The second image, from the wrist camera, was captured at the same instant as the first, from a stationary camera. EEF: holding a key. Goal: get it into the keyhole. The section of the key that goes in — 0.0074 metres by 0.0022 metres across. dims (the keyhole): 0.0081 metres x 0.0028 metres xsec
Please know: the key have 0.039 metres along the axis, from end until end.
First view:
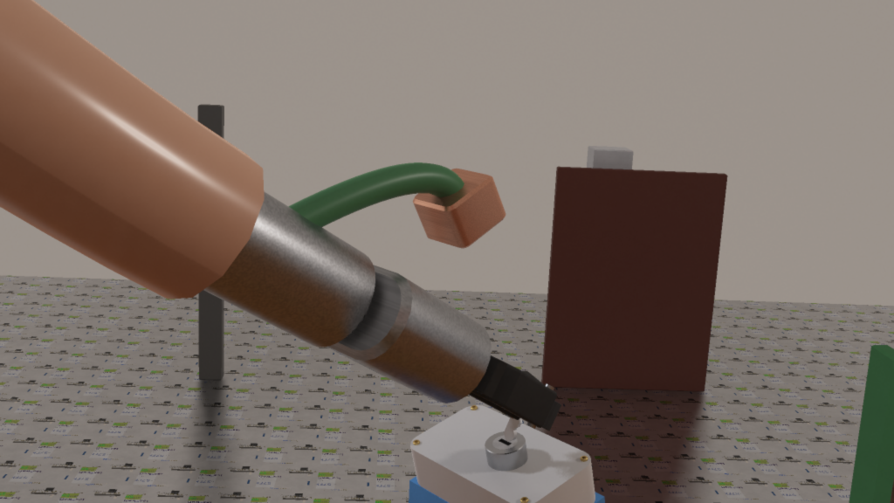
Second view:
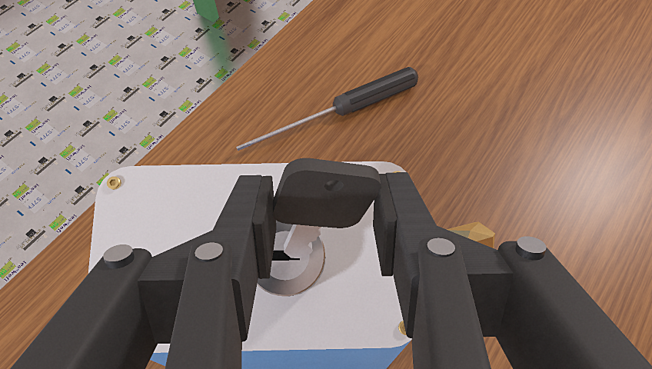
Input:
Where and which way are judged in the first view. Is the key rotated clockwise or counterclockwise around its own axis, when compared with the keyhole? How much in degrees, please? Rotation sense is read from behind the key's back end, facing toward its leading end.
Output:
0 deg
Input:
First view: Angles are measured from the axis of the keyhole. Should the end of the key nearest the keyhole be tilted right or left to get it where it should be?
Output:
right
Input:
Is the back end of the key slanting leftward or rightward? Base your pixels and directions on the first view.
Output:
It slants rightward.
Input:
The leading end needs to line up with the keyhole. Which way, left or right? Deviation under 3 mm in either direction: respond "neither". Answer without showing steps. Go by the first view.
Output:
neither
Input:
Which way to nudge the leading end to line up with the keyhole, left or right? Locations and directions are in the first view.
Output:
Left
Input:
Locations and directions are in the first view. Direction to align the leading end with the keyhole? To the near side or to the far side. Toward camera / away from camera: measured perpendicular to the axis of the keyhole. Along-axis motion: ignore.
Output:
Far side
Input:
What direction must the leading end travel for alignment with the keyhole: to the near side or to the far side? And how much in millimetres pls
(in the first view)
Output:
2.2 mm to the far side
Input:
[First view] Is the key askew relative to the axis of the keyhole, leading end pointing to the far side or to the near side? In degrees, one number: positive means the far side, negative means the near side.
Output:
0
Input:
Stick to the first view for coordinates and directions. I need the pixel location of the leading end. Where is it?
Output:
x=507, y=440
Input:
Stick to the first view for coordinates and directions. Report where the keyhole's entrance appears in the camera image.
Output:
x=504, y=442
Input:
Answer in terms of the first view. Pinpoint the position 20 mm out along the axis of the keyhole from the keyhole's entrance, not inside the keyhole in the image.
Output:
x=499, y=410
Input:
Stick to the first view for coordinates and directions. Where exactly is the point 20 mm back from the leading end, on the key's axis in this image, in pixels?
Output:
x=521, y=409
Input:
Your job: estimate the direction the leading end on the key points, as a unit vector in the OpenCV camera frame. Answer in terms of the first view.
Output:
[-0.33, 0.88, 0.33]
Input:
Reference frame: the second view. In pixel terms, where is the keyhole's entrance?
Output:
x=285, y=255
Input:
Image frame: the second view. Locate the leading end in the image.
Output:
x=294, y=254
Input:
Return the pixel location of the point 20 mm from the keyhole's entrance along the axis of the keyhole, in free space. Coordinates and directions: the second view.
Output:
x=277, y=248
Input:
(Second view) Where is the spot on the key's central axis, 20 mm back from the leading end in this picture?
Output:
x=314, y=216
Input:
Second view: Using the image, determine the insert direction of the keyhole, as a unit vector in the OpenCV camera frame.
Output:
[0.00, 0.23, 0.97]
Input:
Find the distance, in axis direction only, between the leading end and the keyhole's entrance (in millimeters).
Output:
2.3
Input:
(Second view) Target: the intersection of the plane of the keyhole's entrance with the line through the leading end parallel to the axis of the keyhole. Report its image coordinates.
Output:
x=295, y=255
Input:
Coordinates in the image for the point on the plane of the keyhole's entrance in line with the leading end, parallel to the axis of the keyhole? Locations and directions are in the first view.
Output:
x=508, y=443
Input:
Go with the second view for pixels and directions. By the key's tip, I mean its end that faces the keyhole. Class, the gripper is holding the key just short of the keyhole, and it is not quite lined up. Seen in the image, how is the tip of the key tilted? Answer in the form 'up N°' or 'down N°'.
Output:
down 22°
